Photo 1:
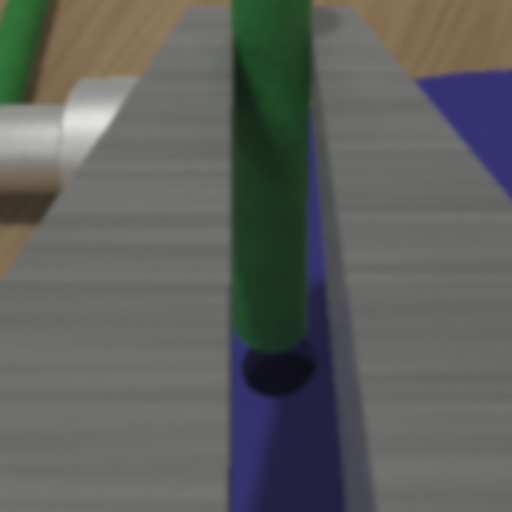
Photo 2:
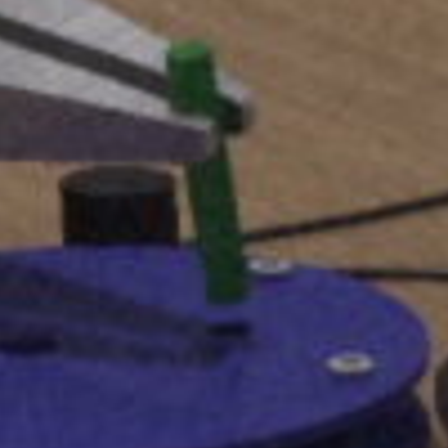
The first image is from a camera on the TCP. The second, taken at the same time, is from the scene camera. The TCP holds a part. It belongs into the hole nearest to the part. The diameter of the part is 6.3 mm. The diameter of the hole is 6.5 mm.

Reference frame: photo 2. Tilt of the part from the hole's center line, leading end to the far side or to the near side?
Far side

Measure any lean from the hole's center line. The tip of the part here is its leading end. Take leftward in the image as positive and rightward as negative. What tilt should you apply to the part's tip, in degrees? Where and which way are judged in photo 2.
6°

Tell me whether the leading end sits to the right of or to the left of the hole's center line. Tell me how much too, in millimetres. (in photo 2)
0 mm

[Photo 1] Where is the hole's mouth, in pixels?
(279, 363)

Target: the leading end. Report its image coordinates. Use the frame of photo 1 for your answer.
(269, 320)

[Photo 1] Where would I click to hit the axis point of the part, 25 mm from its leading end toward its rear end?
(271, 63)

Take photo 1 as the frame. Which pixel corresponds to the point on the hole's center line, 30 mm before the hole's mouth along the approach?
(214, 61)

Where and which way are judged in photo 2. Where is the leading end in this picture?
(228, 296)

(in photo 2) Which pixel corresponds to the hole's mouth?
(229, 329)

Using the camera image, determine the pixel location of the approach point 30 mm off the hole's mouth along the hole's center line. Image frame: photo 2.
(220, 110)

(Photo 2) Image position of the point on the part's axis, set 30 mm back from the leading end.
(193, 87)

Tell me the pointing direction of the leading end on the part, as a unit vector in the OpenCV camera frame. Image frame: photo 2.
[0.10, 0.82, 0.57]

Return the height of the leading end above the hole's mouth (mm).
5 mm

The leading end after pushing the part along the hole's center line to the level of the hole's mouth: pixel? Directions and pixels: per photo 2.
(229, 329)

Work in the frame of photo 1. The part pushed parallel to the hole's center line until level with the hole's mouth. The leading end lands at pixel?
(279, 363)

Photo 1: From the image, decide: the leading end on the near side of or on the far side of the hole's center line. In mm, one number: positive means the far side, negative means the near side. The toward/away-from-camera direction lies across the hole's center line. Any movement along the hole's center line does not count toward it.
0
